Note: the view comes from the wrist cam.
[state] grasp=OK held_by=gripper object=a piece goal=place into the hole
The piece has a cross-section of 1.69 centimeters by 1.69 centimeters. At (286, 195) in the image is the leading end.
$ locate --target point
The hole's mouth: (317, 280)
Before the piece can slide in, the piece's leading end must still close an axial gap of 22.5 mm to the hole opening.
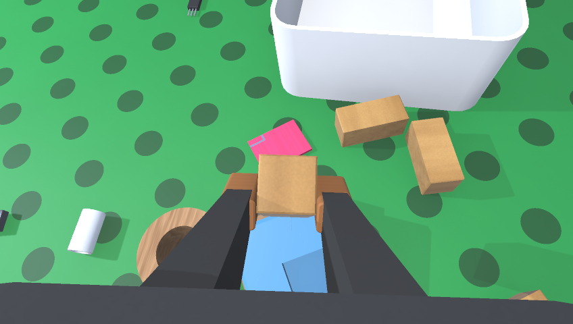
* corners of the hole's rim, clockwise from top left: (281, 263), (333, 244), (353, 298), (301, 319)
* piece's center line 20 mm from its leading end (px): (286, 190)
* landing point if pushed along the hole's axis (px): (286, 199)

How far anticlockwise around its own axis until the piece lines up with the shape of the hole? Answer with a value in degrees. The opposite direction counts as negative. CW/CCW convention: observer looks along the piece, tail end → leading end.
22

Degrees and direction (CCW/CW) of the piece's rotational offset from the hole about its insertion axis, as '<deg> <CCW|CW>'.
22 CW

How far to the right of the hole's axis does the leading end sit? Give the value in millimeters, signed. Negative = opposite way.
-14

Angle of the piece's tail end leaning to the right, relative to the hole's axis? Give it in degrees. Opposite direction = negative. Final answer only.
0

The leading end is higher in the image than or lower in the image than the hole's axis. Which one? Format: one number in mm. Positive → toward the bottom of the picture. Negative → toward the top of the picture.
-36

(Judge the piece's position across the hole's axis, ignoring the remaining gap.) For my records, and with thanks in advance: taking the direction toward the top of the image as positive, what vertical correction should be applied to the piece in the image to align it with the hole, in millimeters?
-36 mm

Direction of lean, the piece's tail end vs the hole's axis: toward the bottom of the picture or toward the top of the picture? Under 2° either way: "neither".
neither
